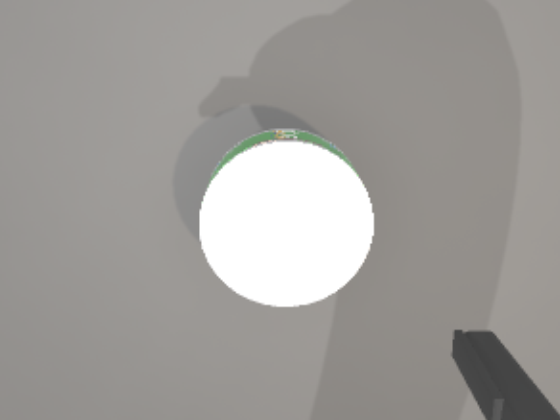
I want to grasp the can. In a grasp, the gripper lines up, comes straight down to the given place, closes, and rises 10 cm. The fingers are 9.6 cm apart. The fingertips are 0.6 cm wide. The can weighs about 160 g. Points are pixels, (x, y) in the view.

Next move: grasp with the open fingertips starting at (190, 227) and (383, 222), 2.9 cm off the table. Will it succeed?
Yes
